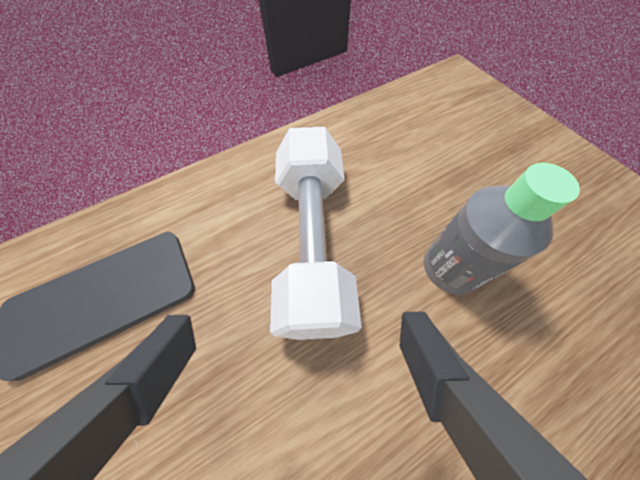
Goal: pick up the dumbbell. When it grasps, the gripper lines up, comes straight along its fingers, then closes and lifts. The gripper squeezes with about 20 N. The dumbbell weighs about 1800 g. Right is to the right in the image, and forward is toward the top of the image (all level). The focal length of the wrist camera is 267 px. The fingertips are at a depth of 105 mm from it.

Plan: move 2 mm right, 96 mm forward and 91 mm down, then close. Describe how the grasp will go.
The fingers miss it, and close on air.

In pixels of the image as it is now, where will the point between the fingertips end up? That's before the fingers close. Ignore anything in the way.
(312, 230)

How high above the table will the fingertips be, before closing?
50 mm

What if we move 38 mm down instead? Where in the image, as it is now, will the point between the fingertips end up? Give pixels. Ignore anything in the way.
(303, 342)

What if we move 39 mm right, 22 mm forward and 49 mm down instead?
(372, 304)

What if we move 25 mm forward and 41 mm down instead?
(304, 295)

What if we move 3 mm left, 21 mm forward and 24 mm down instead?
(296, 294)

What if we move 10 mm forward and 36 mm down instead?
(303, 321)

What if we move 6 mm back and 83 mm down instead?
(307, 360)

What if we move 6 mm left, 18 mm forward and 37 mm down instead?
(292, 306)
